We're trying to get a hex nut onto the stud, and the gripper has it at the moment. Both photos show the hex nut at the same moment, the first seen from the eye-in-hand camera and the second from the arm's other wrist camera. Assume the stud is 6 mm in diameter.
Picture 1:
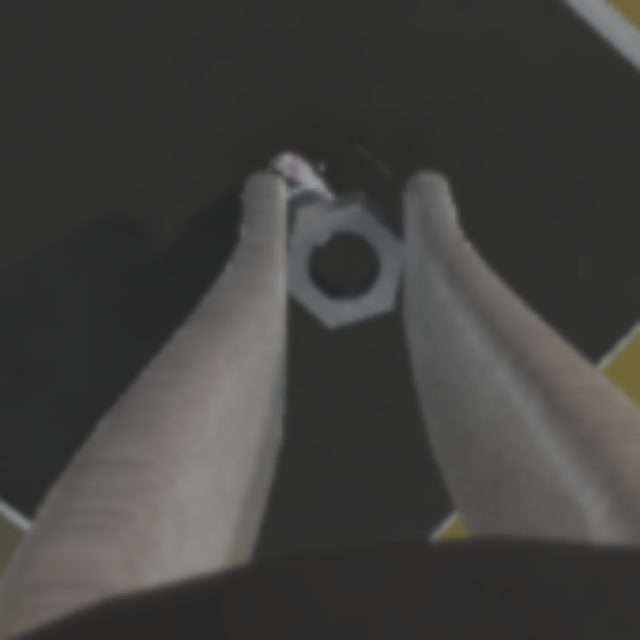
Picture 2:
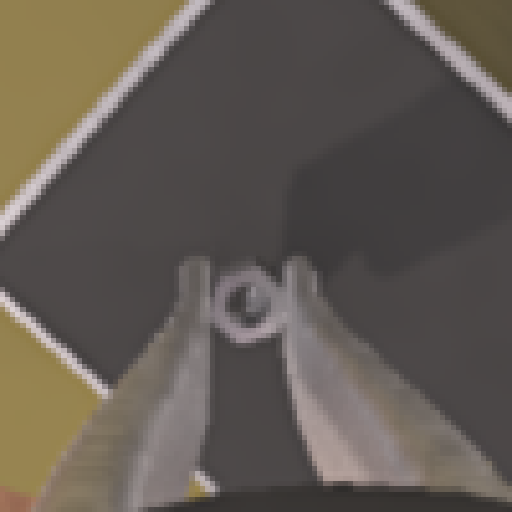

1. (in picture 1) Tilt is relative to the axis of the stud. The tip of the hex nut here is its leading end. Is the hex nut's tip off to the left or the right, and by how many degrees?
The right, 6°

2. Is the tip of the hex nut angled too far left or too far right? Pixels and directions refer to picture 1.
Too far right

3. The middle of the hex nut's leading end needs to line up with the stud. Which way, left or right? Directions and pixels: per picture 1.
Left

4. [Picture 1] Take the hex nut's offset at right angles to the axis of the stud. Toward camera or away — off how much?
2.9 mm away from the camera.

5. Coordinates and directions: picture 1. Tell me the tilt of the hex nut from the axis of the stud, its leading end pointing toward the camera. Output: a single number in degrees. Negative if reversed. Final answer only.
-9

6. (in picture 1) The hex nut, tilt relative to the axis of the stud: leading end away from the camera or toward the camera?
Away
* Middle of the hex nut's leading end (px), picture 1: (344, 250)
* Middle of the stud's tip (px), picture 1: (307, 219)
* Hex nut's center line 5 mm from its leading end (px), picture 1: (343, 266)
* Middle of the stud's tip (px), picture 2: (268, 305)
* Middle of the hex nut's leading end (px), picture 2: (245, 294)
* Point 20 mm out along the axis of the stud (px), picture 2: (257, 337)
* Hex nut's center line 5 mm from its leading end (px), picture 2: (248, 305)
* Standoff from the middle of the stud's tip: 0.28 cm
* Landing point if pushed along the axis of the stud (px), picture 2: (247, 290)
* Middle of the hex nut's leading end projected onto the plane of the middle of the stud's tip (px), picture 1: (340, 239)
